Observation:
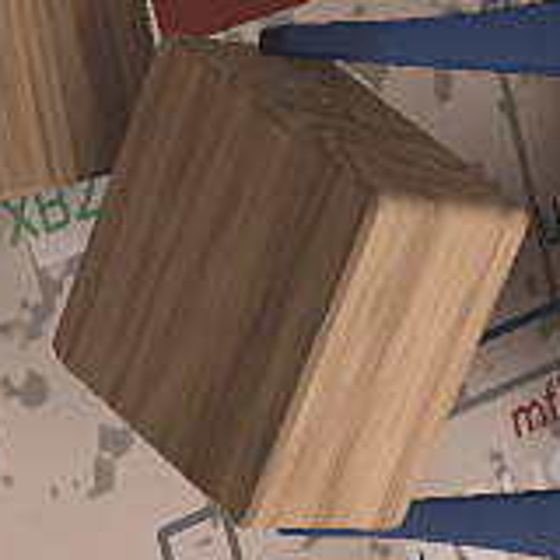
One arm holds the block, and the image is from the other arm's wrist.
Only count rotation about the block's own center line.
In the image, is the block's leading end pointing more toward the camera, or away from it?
toward
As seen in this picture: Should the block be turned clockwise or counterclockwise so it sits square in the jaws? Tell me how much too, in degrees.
31° counterclockwise
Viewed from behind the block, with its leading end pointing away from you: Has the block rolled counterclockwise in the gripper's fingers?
yes
